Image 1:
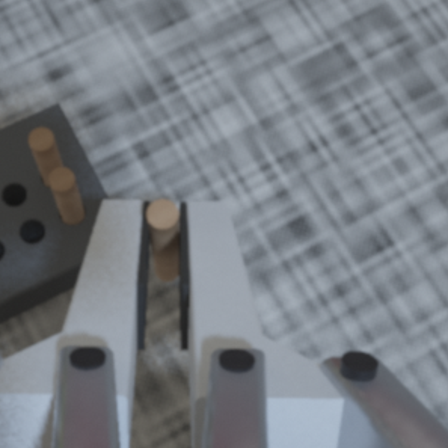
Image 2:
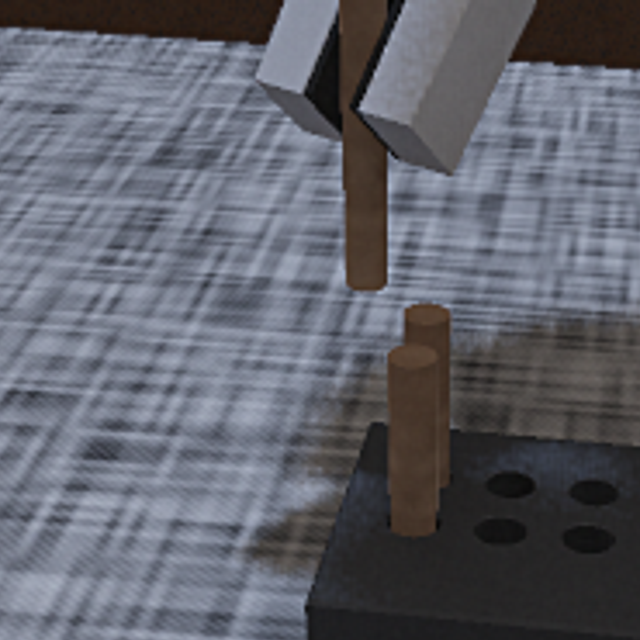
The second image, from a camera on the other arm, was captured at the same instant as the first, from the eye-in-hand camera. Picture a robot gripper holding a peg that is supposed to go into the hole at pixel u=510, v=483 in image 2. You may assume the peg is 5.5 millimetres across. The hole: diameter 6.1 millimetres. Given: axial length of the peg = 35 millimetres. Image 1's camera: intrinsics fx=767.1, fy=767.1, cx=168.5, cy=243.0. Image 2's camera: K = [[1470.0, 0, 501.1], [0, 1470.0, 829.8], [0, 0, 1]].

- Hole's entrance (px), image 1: (32, 231)
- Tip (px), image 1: (167, 269)
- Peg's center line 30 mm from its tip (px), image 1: (163, 223)
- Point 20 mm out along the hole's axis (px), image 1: (17, 202)
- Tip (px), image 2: (366, 282)
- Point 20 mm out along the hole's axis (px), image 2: (517, 331)
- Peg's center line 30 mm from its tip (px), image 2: (363, 37)
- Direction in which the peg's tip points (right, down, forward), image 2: [-0.06, 0.69, 0.72]
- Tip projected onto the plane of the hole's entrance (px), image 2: (368, 370)
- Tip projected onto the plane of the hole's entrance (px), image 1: (167, 283)
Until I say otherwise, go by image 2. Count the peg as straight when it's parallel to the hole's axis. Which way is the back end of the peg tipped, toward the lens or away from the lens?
Toward the lens
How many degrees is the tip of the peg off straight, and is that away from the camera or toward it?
2°, away from the camera
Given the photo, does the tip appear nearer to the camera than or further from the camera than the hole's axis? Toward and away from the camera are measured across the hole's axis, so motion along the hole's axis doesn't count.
Further
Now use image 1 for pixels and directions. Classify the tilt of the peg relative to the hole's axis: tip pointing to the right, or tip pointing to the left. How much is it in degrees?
Right, 2 degrees
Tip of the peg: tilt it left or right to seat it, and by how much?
Left by 2°
